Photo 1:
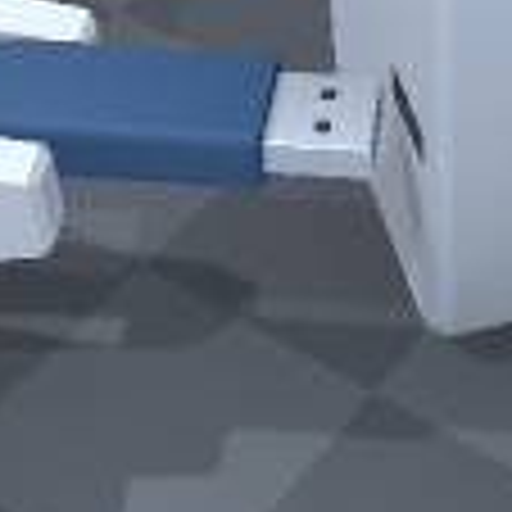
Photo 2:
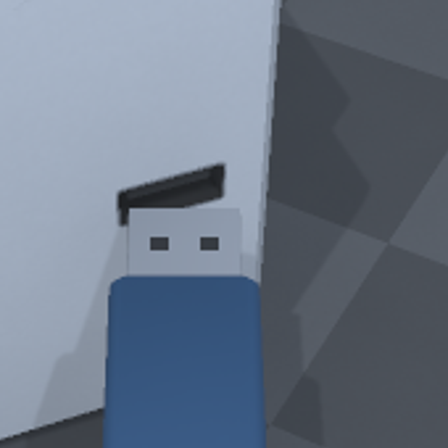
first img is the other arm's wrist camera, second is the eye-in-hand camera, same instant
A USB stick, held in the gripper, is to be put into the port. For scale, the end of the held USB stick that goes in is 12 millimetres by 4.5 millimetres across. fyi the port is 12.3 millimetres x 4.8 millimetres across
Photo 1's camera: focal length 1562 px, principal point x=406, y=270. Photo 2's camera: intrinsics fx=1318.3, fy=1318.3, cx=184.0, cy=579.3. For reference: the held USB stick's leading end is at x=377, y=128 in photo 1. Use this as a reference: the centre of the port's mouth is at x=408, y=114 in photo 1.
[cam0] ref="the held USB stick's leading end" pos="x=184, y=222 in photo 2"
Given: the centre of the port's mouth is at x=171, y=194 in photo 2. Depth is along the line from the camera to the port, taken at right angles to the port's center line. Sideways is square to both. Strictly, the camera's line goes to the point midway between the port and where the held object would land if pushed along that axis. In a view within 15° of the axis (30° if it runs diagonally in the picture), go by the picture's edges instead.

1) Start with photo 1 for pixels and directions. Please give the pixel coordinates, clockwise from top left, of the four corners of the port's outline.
x=392, y=63, x=423, y=136, x=424, y=167, x=393, y=94
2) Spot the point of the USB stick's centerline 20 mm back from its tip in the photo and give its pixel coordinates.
x=201, y=116
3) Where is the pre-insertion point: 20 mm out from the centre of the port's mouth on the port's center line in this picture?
x=232, y=152
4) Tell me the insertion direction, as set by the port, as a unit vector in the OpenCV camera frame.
[0.96, -0.23, 0.16]
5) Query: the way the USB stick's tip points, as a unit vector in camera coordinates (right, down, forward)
[0.99, 0.07, -0.08]
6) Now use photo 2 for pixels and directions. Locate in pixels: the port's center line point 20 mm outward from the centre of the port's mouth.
x=244, y=321
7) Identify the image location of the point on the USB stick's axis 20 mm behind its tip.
x=184, y=361
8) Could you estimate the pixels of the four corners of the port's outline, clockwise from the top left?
x=118, y=192, x=223, y=163, x=222, y=196, x=119, y=225
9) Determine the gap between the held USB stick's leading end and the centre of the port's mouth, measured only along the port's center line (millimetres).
3.6
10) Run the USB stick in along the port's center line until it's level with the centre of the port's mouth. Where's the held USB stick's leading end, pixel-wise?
x=172, y=201
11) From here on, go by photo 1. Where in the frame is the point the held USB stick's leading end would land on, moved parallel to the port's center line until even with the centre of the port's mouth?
x=408, y=121
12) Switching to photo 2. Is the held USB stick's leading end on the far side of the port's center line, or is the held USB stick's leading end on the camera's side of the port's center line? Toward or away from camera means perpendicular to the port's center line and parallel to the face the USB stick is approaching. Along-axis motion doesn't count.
Far side
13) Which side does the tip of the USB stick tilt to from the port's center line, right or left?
Right
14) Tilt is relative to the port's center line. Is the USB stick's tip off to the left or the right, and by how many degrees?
The right, 20°
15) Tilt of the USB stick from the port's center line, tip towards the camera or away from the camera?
Away
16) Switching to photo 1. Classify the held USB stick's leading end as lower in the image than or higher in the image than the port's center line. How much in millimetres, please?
0.7 mm lower
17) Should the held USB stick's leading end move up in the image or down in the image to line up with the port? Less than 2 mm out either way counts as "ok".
ok
